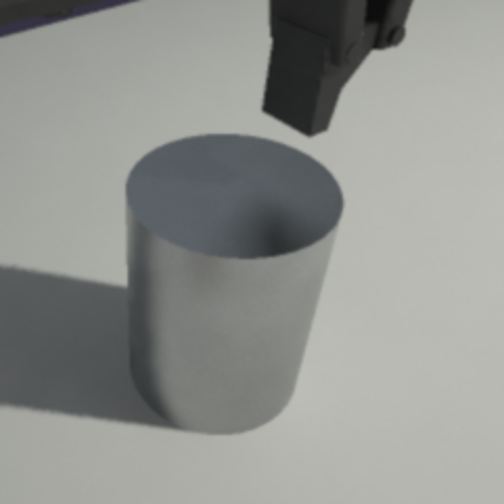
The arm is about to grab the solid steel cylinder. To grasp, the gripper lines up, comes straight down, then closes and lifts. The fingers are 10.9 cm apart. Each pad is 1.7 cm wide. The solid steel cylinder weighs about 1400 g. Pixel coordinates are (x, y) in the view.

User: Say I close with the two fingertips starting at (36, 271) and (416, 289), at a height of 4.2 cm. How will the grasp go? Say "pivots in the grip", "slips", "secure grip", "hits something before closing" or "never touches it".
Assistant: secure grip
